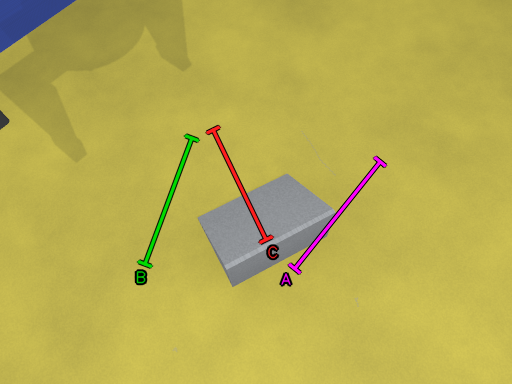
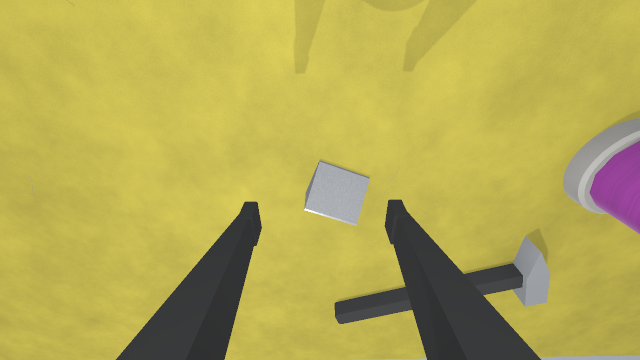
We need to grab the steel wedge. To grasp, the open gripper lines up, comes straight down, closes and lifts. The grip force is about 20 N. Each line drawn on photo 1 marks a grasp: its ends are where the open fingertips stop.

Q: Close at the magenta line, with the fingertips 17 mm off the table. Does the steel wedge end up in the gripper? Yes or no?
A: No
